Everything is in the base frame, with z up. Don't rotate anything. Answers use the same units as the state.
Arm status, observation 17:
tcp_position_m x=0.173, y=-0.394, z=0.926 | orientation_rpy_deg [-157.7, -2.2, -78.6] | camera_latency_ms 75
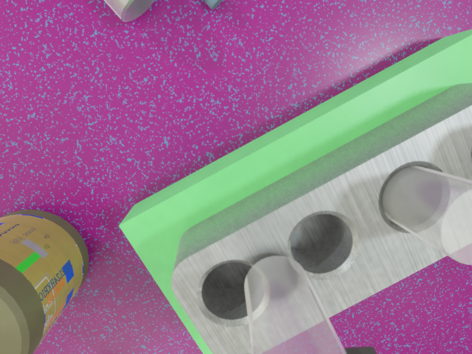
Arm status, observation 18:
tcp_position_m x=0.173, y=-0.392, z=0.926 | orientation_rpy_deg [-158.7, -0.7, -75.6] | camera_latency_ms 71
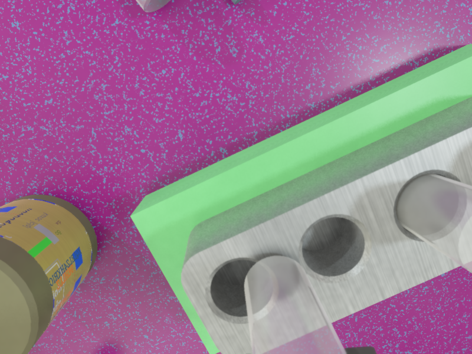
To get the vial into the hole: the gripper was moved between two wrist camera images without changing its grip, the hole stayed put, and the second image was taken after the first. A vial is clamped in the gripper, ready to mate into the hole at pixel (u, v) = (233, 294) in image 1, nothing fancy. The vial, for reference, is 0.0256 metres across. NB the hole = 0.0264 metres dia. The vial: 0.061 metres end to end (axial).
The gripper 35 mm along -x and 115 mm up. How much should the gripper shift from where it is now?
x=-0.035, y=0.000, z=0.115
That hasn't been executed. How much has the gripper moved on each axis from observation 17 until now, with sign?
x=0.000, y=0.002, z=0.000
